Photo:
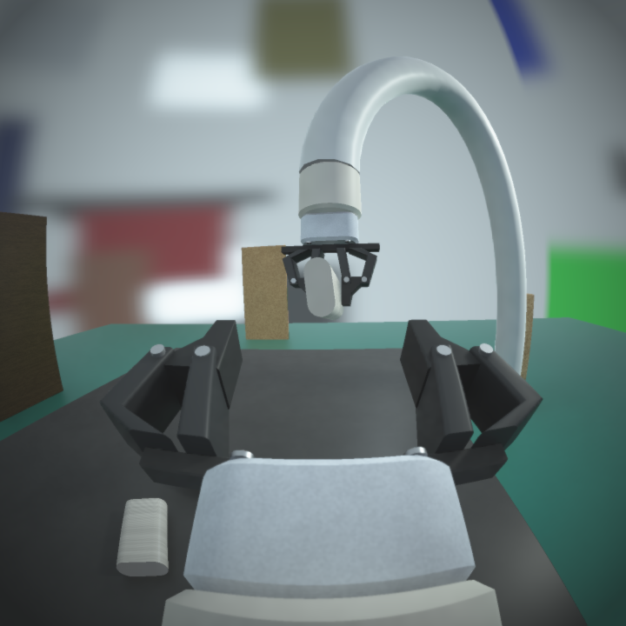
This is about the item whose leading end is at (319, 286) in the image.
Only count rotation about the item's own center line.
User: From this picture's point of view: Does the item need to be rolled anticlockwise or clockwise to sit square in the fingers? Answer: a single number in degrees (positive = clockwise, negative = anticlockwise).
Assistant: 7
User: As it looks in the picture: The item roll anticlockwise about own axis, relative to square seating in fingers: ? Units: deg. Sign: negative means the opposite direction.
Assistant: 7
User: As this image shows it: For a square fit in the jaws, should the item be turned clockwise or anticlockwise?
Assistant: clockwise
